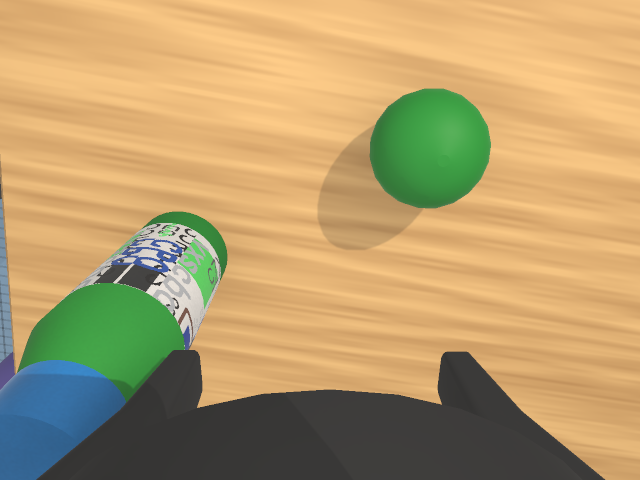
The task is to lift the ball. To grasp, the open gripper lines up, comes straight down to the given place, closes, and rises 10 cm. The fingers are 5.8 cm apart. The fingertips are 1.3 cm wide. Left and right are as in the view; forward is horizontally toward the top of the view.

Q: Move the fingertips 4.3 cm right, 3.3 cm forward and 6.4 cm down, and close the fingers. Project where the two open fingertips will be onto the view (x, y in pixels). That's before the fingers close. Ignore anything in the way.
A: [358, 177] and [523, 178]

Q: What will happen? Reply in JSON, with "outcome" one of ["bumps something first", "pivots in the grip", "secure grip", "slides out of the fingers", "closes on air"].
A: {"outcome": "secure grip"}

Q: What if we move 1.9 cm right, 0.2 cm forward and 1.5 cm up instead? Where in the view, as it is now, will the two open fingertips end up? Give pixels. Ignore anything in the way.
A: [274, 406] and [548, 408]

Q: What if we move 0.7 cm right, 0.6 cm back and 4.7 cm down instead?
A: [256, 300] and [423, 301]
